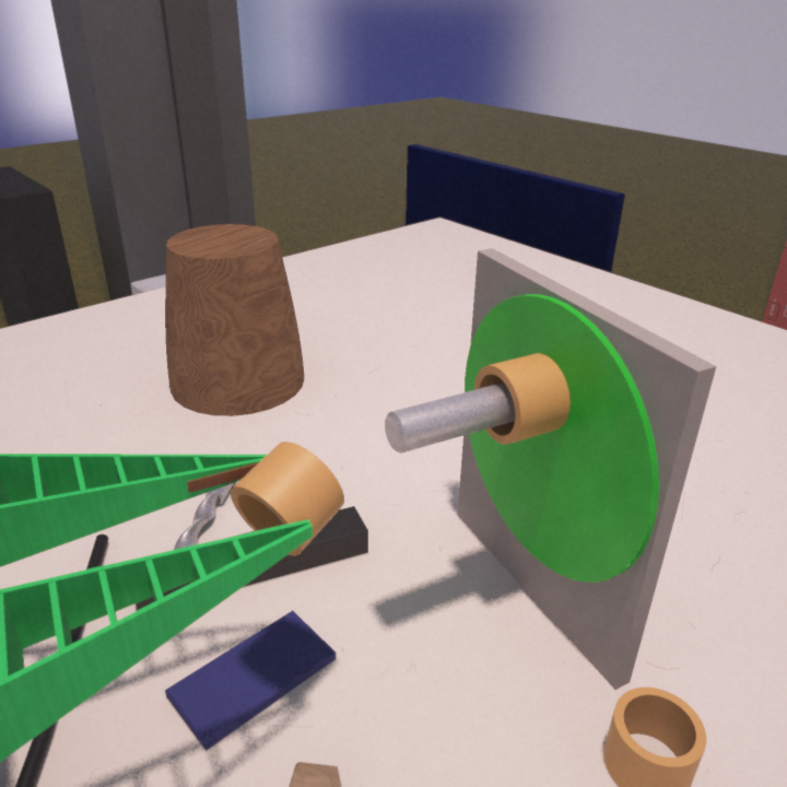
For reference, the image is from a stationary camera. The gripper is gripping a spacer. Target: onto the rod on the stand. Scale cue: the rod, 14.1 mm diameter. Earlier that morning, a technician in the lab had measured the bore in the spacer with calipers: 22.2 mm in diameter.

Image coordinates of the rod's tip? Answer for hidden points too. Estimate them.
(392, 433)

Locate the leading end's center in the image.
(310, 475)

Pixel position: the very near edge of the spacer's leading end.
(328, 466)

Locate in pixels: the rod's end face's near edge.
(399, 431)

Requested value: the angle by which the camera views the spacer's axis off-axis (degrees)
66.8 deg

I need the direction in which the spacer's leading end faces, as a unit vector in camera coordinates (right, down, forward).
[0.59, -0.60, 0.54]

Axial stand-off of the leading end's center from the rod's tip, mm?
28.6 mm

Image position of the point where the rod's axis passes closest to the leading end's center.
(310, 455)

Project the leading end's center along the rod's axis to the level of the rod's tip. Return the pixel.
(390, 452)

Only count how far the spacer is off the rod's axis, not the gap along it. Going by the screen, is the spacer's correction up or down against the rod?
The correction is up on the screen.

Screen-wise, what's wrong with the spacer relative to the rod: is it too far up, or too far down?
It's too far down on the screen.

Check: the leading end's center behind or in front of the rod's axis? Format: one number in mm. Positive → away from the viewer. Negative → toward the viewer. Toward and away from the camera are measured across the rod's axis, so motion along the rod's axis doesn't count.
+5.9

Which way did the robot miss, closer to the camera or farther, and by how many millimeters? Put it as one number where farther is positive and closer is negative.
+5.9 mm

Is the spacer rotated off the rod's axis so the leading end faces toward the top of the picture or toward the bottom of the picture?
Up

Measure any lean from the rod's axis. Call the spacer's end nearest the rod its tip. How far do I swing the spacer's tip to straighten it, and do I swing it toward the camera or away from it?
11.1°, toward the camera
